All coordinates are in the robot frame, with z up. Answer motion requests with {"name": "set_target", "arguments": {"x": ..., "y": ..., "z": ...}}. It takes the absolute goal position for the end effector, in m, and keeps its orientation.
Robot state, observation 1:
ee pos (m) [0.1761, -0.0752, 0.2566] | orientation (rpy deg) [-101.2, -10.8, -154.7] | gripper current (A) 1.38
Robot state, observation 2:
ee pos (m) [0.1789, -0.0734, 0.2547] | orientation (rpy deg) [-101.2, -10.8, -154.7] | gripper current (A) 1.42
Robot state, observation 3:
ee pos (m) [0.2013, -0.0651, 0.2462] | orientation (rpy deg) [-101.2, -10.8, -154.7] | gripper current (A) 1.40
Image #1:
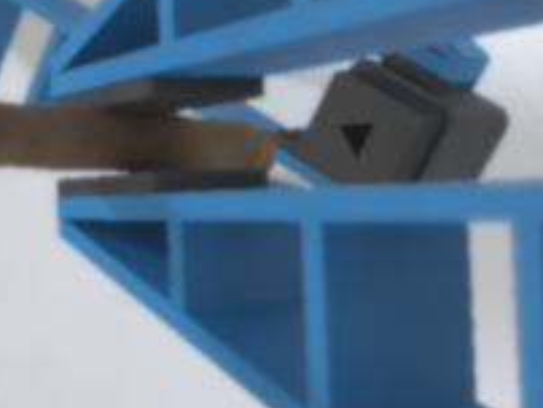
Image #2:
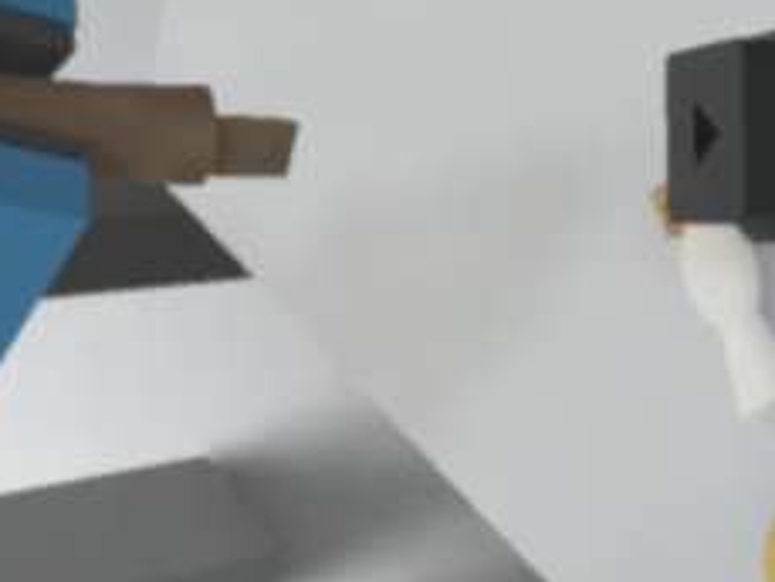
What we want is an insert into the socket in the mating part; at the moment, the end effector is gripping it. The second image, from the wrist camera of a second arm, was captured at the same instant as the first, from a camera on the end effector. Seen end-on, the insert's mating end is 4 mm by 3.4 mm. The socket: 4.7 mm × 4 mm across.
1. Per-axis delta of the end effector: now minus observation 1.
[0.0252, 0.0101, -0.0104]
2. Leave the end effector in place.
{"name": "set_target", "arguments": {"x": 0.2013, "y": -0.0651, "z": 0.2462}}
